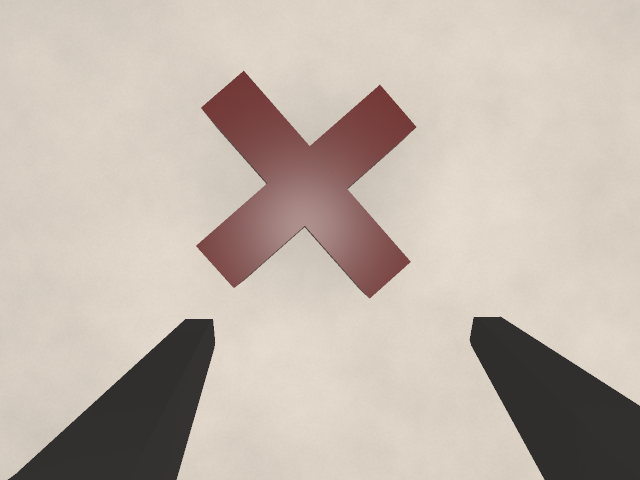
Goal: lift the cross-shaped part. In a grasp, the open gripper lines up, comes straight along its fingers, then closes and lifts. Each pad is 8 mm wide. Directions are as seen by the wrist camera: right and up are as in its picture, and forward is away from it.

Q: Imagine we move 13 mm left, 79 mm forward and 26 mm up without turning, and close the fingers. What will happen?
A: A finger hits the cross-shaped part on the way in.
